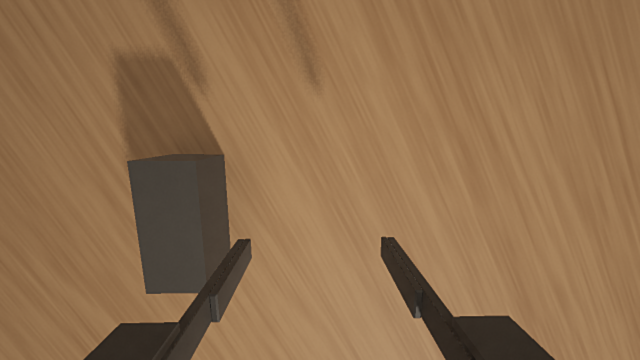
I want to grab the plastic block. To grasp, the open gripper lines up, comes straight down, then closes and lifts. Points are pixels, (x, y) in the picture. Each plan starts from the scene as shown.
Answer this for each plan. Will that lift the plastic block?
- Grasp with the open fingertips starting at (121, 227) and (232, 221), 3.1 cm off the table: Yes
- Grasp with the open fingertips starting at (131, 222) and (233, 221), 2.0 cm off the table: Yes
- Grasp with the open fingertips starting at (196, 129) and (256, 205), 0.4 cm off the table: No
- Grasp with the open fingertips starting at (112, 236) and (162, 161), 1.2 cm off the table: No
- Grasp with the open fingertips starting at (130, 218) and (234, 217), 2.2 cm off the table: Yes
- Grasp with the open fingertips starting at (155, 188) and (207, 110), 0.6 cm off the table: No
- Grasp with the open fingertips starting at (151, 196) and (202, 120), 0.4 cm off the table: No
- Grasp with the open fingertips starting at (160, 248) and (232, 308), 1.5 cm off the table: No
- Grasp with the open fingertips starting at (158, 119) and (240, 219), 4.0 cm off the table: No
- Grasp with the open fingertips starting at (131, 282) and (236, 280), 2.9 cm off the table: Yes
